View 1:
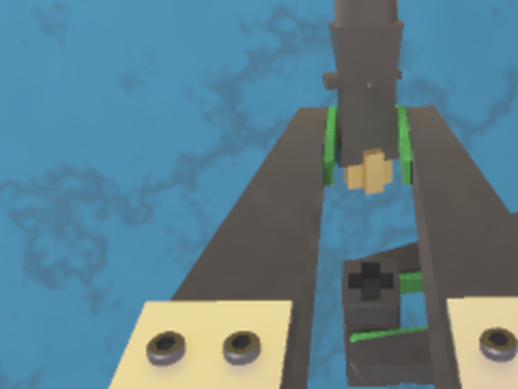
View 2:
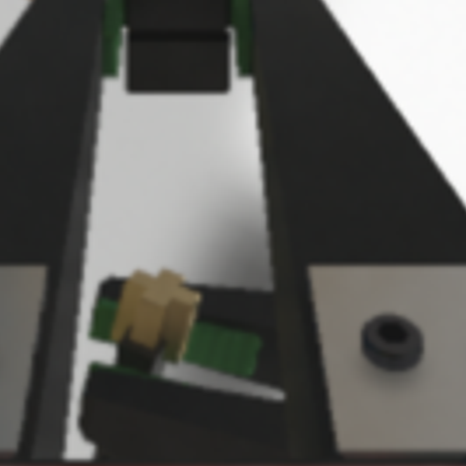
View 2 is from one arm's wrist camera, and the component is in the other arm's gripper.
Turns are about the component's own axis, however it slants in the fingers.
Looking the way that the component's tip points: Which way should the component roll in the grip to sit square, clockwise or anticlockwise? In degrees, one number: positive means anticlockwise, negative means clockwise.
-16.9
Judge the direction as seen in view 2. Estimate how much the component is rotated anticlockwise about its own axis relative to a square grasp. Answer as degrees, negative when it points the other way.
-16.9
